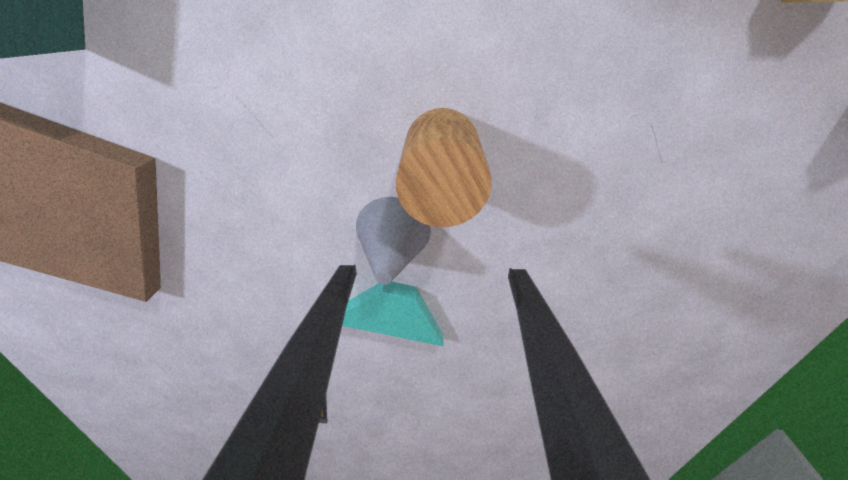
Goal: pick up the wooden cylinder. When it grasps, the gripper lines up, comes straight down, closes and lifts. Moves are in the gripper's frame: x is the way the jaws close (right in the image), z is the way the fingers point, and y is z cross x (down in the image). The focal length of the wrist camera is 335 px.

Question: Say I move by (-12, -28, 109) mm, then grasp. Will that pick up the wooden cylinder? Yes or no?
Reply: No

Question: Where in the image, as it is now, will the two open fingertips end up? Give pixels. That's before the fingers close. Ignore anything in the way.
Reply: (366, 123) and (464, 125)

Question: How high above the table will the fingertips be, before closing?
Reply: 45 mm
